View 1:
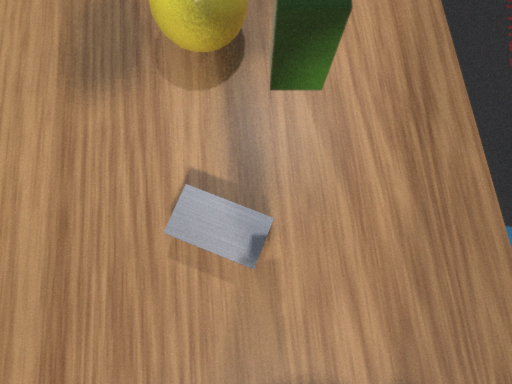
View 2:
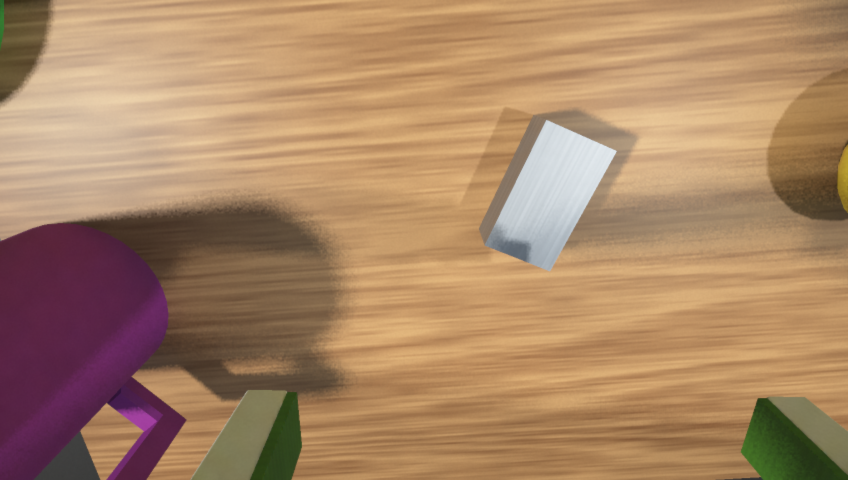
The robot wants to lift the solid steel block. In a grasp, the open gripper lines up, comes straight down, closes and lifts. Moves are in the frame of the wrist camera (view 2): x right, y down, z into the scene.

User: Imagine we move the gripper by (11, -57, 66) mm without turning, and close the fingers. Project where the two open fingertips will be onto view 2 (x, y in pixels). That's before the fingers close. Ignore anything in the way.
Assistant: (380, 188) and (649, 192)

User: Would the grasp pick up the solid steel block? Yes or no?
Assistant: Yes
